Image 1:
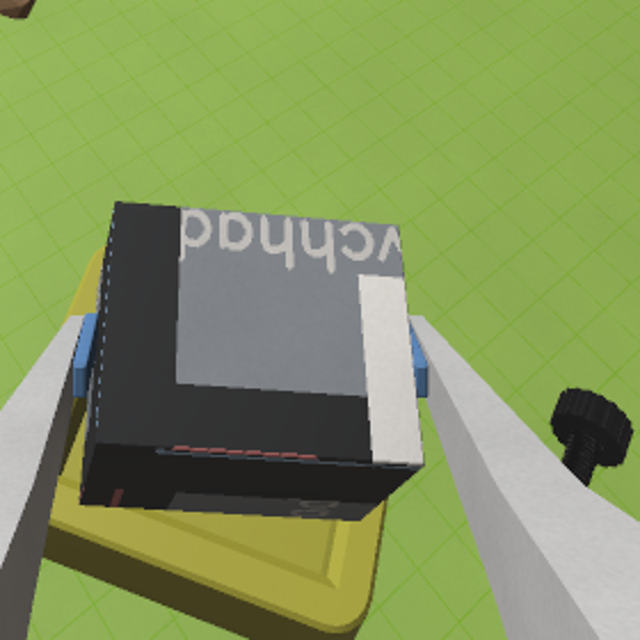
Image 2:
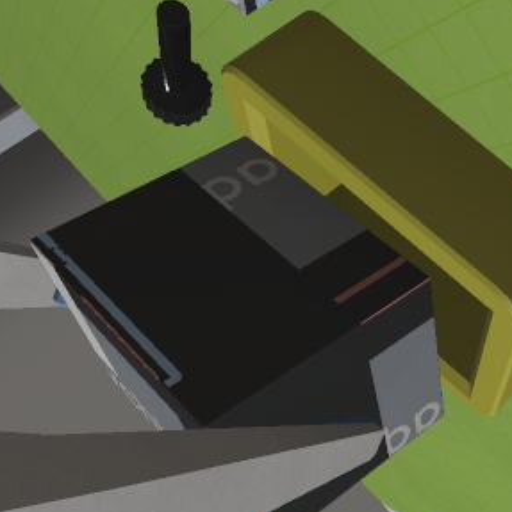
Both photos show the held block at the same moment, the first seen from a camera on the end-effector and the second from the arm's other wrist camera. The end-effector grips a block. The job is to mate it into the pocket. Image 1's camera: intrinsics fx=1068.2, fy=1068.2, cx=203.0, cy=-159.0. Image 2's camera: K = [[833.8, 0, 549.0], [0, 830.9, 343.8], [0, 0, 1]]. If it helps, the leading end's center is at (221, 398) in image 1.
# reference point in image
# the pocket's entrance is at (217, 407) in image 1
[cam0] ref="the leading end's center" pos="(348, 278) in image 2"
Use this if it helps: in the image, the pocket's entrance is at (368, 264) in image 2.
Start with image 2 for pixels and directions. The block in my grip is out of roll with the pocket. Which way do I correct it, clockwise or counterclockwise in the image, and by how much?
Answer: Clockwise, by 17°.

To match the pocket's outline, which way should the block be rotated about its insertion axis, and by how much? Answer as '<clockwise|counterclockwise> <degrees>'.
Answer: clockwise 17

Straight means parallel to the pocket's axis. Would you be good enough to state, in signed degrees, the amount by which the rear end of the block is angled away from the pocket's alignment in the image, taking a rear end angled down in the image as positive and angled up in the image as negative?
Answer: -8°

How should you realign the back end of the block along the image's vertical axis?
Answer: Tilt it down

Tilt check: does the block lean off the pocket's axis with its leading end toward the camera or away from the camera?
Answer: away

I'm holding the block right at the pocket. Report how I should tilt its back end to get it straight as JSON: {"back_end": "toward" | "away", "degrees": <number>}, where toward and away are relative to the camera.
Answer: {"back_end": "away", "degrees": 4}
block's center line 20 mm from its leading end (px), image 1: (240, 362)
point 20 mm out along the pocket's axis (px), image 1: (226, 356)
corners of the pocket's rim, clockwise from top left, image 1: (125, 272), (369, 355), (328, 572), (48, 466)
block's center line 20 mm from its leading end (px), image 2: (251, 338)
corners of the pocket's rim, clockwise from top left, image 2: (253, 113), (482, 308), (463, 389), (280, 231)
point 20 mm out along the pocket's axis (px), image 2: (283, 338)
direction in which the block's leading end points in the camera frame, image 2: [0.69, -0.54, 0.48]
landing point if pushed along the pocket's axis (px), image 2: (366, 262)
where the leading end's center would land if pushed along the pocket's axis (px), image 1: (219, 409)

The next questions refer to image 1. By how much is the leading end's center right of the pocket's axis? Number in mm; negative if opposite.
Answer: 0.4
